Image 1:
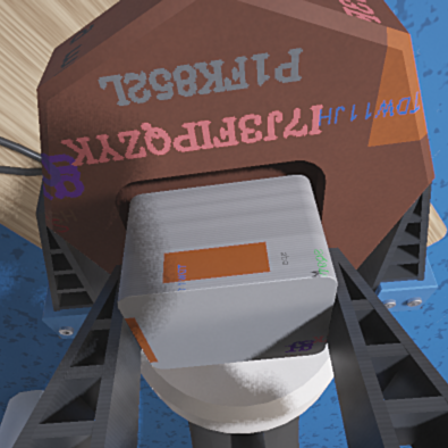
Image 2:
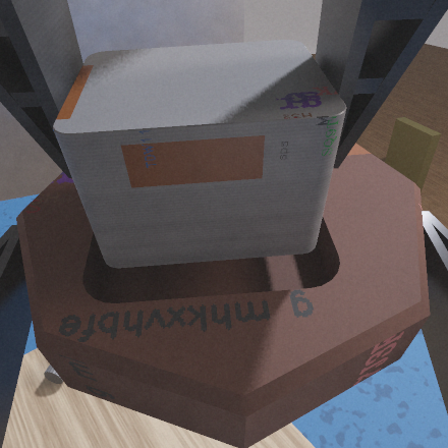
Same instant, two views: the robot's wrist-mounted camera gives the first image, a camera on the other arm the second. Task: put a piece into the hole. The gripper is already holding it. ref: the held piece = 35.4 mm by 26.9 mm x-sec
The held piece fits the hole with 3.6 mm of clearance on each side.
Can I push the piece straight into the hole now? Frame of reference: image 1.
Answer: Yes. It's lined up and straight, so guide it straight in.
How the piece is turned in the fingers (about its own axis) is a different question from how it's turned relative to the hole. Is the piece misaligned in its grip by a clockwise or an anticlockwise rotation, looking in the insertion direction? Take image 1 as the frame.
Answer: Anticlockwise
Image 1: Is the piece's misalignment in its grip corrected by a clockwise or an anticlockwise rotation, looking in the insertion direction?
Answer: Clockwise
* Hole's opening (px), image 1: (225,232)
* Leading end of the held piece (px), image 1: (224,232)
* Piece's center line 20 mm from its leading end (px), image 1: (230,310)
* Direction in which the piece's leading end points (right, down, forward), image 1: [-0.04, -0.79, 0.61]
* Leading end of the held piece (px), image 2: (207,207)
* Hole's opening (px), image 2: (208,220)
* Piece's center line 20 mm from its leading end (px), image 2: (199,105)
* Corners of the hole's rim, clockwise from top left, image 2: (107,174), (300,161), (350,284), (75,306)
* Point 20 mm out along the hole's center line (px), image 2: (201,122)
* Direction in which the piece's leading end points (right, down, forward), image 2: [0.04, 0.71, 0.71]
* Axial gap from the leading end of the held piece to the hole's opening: 1.8 mm
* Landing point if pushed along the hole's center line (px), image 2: (208,214)
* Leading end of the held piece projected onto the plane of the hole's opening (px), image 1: (224,226)
